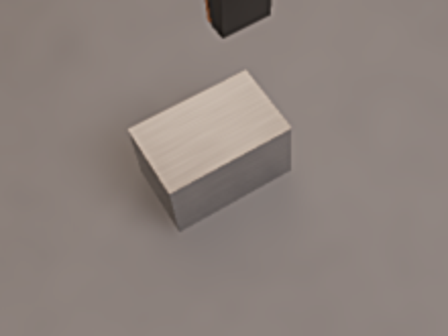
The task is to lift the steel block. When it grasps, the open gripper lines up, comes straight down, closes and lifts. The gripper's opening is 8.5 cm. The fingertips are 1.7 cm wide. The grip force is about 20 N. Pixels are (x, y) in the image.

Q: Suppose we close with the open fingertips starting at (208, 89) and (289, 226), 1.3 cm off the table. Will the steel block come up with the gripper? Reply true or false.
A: true
